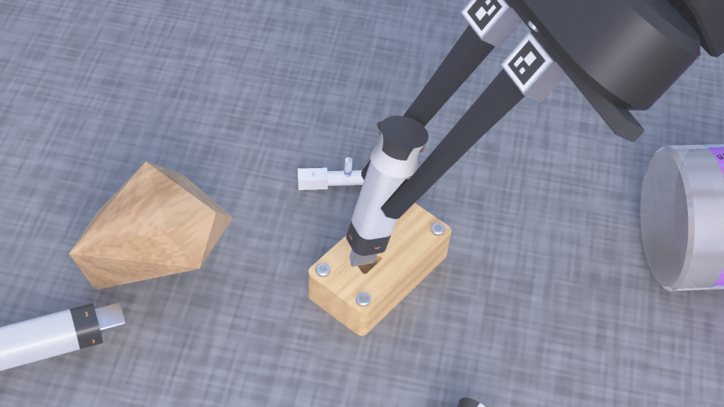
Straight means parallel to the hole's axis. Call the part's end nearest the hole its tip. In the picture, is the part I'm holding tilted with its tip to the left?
Yes

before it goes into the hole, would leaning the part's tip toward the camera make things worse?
yes

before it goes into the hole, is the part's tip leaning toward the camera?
yes

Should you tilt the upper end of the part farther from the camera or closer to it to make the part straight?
closer

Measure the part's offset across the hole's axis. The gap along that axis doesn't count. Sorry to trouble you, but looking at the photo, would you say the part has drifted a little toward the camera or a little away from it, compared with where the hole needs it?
toward

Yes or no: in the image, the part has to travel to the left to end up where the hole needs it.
No

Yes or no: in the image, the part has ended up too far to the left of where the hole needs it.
Yes

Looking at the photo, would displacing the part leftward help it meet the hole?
No

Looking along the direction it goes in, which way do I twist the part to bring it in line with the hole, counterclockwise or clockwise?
Twist it 26° counterclockwise.
